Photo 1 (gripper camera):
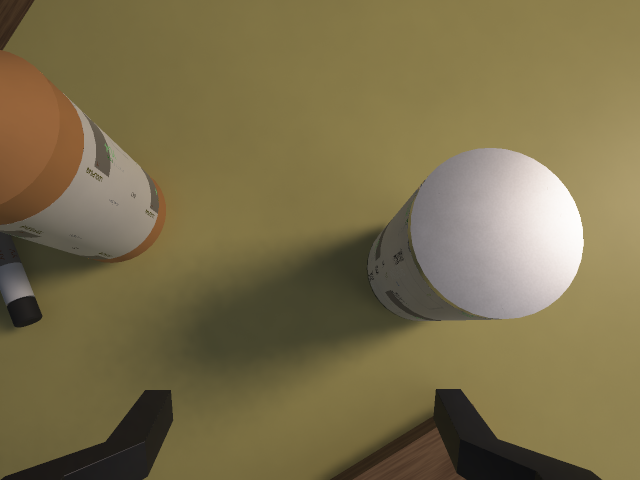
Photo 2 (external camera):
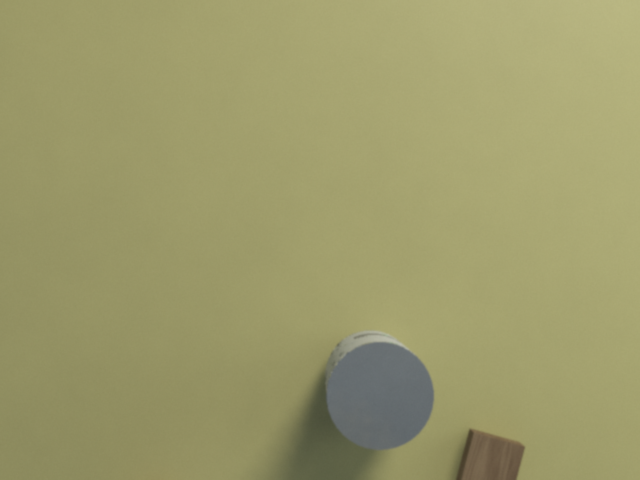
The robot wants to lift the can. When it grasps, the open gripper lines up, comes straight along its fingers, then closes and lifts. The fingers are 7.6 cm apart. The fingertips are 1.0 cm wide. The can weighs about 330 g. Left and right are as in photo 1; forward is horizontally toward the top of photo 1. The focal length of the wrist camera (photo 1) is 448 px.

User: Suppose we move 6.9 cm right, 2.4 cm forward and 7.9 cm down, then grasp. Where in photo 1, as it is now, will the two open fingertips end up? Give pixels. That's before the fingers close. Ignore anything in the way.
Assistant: [369, 321] and [526, 321]

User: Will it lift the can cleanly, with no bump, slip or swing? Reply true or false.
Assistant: false

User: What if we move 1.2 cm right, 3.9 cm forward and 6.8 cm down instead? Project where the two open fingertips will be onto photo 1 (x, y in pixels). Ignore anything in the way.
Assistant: [247, 289] and [413, 289]

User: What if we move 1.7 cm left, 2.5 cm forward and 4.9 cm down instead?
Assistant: [168, 319] and [356, 319]

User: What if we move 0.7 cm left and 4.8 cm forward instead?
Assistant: [157, 240] and [403, 241]

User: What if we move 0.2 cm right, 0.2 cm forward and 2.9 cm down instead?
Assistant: [202, 385] and [417, 384]

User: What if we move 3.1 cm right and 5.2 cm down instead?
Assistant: [286, 381] and [472, 381]

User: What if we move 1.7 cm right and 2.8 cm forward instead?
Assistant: [236, 306] and [486, 306]

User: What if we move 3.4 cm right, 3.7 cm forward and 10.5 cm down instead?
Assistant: [298, 296] and [439, 297]
